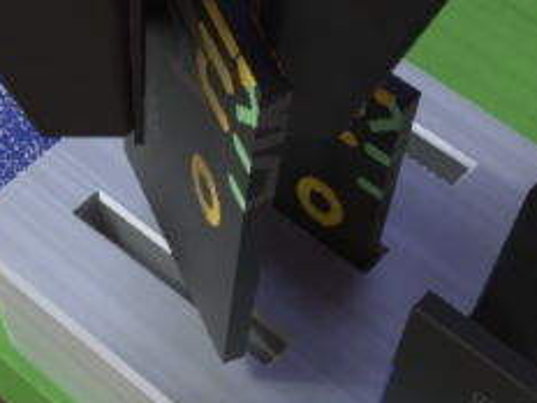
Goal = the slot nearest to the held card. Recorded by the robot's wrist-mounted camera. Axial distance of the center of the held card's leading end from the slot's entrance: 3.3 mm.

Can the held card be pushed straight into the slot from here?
Not yet. Tilt the held card's tail end 2 degrees left and 3 degrees away from the camera, pivoting on its leading end. Roll it 25 degrees counterclockwise, as seen from its tail end. Then guide it straight in.
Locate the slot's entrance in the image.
(180, 275)
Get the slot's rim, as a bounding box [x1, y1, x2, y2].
[78, 195, 288, 361]
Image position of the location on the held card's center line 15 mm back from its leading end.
(187, 137)
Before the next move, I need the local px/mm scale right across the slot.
10.5
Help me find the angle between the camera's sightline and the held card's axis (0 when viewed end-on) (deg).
34
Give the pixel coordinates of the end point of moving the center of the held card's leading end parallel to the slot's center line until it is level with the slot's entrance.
(182, 273)
